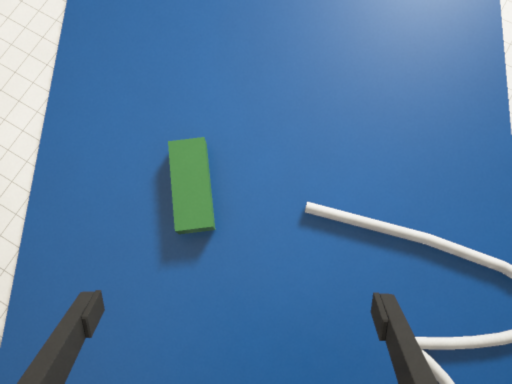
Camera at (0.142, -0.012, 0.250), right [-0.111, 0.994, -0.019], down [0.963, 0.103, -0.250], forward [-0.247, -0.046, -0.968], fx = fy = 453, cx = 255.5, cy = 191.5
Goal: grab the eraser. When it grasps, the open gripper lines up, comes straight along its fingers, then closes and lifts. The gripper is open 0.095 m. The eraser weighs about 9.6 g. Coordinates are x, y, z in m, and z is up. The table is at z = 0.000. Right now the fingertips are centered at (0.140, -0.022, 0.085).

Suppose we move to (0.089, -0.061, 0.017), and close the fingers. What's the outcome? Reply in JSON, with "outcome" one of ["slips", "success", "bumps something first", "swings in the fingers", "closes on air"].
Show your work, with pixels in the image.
Open fingertips: (95, 195) and (273, 196)
Their height above the table: 0.017 m
Way in: clear.
Between the pads: nothing. They close 0.004 m short of it.
Answer: {"outcome": "closes on air"}

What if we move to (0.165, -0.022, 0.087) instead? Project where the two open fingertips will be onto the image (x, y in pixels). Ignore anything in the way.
(87, 375) and (368, 379)

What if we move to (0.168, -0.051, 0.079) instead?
(16, 372) and (282, 375)
